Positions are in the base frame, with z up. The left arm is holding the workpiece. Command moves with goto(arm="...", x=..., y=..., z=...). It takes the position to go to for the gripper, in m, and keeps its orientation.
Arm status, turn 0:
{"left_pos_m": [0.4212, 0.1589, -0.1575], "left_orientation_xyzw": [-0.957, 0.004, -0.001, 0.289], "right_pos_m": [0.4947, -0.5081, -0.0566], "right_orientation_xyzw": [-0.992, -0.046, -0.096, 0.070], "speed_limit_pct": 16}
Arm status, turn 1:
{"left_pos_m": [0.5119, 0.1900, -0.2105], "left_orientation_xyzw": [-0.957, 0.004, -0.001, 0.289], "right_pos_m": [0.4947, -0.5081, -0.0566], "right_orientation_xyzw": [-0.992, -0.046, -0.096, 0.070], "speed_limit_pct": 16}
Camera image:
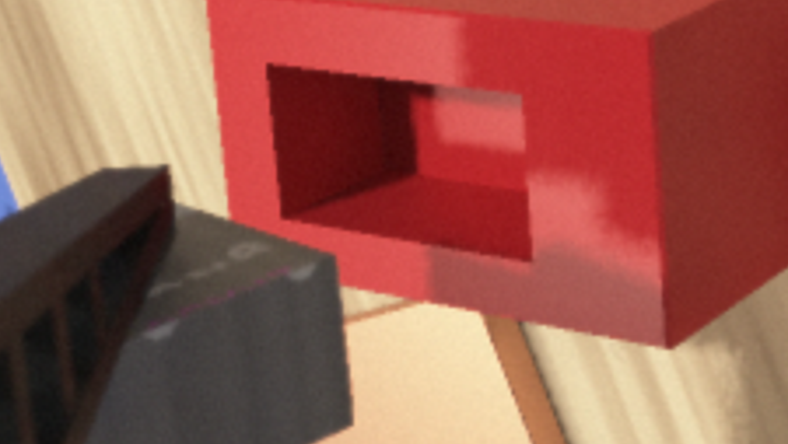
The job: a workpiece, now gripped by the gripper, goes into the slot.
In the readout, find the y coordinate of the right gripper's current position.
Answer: -0.5081 m
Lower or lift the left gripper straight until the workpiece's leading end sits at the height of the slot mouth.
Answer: goto(arm="left", x=0.5119, y=0.1900, z=-0.2387)
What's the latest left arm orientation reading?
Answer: [-0.957, 0.004, -0.001, 0.289]
